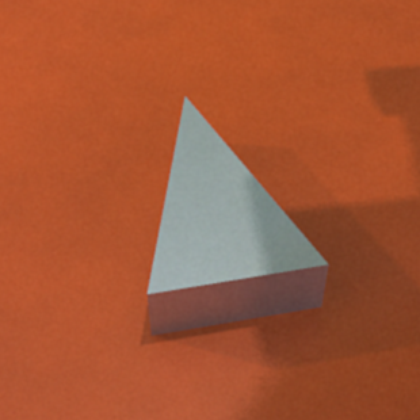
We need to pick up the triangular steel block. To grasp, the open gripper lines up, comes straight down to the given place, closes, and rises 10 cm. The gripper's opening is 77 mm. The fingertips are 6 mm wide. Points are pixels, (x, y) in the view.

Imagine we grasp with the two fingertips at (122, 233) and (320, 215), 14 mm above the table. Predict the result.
It's held firmly, and lifts cleanly.
